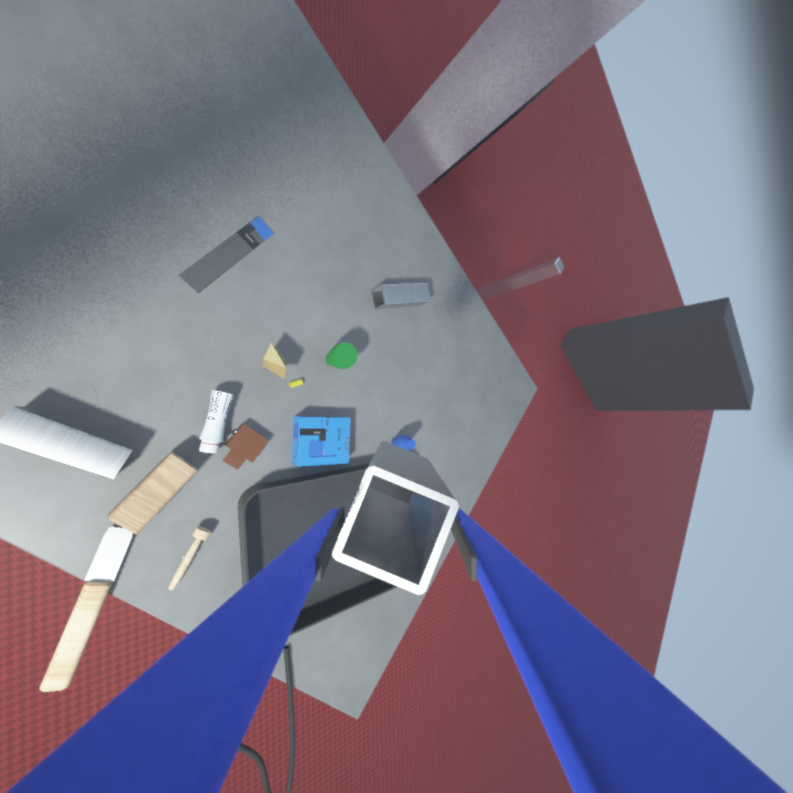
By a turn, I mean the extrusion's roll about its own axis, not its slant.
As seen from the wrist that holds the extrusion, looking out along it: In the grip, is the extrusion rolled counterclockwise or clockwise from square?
clockwise
